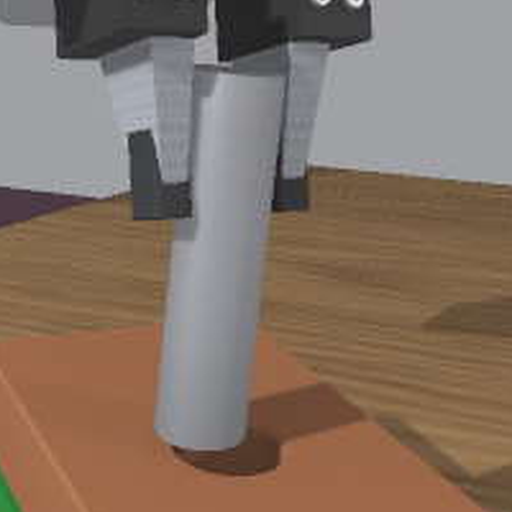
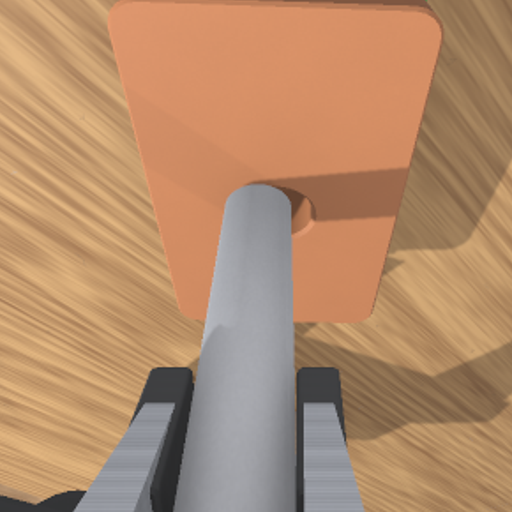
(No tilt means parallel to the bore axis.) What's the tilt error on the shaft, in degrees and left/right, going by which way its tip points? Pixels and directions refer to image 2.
2° left
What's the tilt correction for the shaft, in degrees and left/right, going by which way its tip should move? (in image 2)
2° right
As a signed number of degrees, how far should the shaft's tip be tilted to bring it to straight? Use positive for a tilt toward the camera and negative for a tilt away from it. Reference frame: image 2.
+2°
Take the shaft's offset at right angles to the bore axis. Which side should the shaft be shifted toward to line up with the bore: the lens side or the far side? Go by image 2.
the far side
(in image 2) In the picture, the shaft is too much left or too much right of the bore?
Too much left
